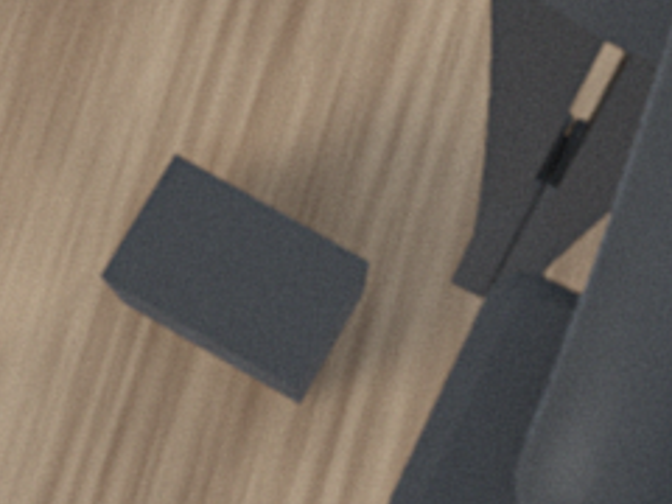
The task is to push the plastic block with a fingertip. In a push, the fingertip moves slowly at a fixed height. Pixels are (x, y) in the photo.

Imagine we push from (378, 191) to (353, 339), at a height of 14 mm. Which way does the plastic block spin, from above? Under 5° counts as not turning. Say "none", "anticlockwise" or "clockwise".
clockwise
